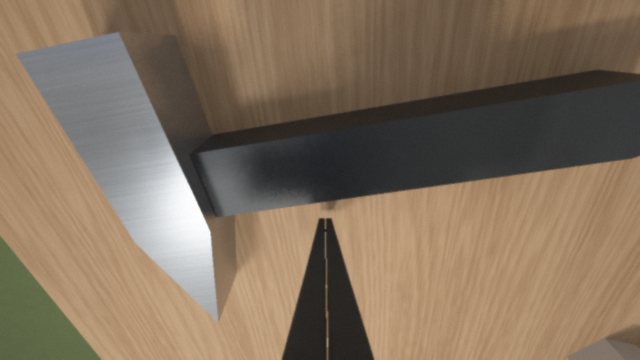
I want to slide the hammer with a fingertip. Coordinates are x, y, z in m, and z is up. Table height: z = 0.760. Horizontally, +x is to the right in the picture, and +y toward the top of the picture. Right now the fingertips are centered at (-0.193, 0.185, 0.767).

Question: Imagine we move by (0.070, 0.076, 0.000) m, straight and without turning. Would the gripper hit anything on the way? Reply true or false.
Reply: true

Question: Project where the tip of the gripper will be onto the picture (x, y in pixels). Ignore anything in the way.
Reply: (546, 30)

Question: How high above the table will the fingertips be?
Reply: 0.007 m

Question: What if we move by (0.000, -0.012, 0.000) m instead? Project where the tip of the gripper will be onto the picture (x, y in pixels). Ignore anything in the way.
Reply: (325, 242)

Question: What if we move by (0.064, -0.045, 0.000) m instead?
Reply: (444, 292)

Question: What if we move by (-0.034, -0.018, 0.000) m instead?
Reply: (254, 253)
